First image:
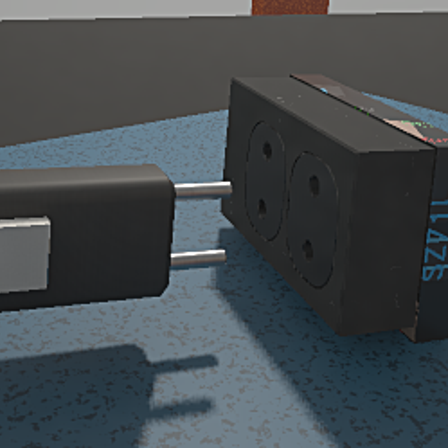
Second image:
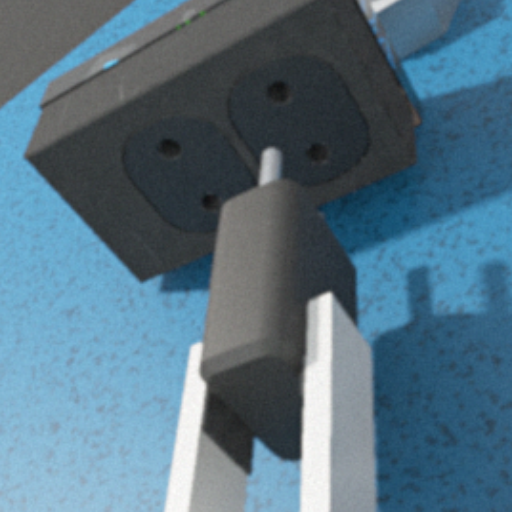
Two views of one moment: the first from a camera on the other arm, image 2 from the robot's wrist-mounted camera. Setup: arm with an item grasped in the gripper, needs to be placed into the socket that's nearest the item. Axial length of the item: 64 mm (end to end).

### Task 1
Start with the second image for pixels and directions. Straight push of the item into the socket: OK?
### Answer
Yes. It's lined up and straight, so slide it straight in.
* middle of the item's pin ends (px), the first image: (227, 224)
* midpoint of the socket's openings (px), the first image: (310, 218)
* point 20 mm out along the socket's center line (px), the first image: (245, 223)
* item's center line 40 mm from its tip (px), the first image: (79, 234)
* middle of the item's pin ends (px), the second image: (294, 187)
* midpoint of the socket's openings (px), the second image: (299, 124)
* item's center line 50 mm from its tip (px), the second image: (284, 351)
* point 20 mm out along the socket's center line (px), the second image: (296, 173)
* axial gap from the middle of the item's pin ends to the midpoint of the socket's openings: 25.2 mm
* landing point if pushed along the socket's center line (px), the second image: (298, 124)
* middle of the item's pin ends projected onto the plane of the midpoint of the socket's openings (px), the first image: (310, 218)
